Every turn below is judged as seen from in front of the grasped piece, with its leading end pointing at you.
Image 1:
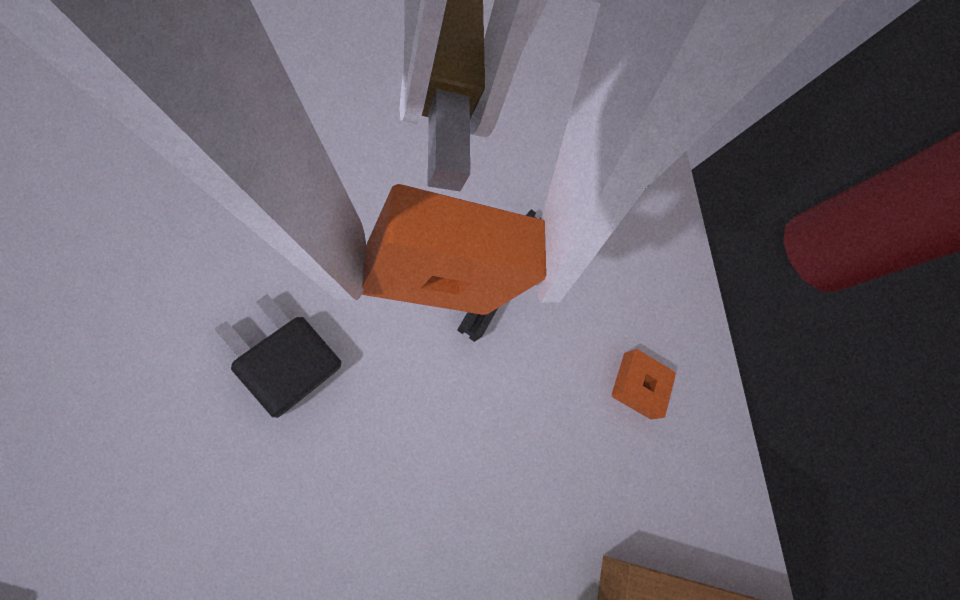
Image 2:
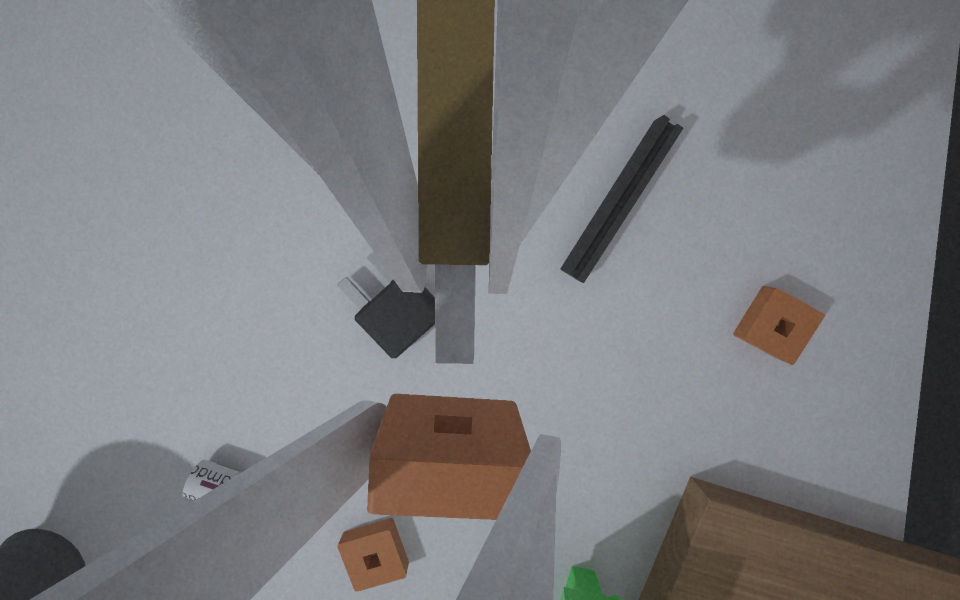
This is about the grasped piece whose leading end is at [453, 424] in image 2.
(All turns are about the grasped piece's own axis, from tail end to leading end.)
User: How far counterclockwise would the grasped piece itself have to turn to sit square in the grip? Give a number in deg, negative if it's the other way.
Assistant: -22

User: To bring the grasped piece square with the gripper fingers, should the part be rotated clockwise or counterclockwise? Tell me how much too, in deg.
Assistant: Clockwise, 22°
